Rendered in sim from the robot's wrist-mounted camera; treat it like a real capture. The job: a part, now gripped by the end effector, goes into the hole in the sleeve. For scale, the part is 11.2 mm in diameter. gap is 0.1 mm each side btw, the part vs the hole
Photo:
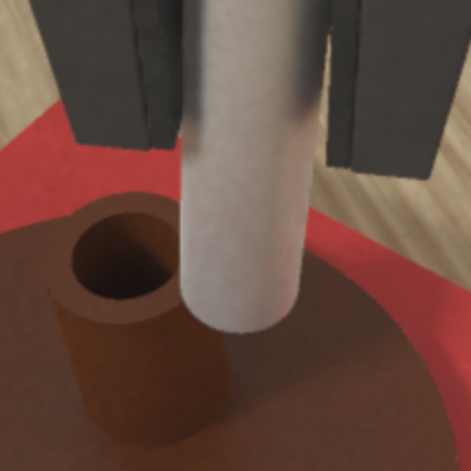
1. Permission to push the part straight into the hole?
Not yet. Tilt the part's rear end 6.3° left and 3.3° farther from the camera, pivoting on its lower end. Move the part 10.4 mm left and 10.1 mm farther from the camera. Then push it straight in.
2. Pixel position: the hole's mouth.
(126, 254)
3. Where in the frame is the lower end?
(239, 283)
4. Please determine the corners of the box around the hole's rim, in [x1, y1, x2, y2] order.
[71, 212, 182, 300]
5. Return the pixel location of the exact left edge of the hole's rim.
(71, 265)
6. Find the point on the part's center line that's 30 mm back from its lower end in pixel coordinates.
(253, 61)
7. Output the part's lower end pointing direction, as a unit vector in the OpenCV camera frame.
[-0.04, 0.62, 0.78]
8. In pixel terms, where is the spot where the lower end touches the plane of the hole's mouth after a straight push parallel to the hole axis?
(243, 314)
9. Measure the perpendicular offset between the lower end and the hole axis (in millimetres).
14.5 mm
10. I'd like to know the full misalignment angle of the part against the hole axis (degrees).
7.1°
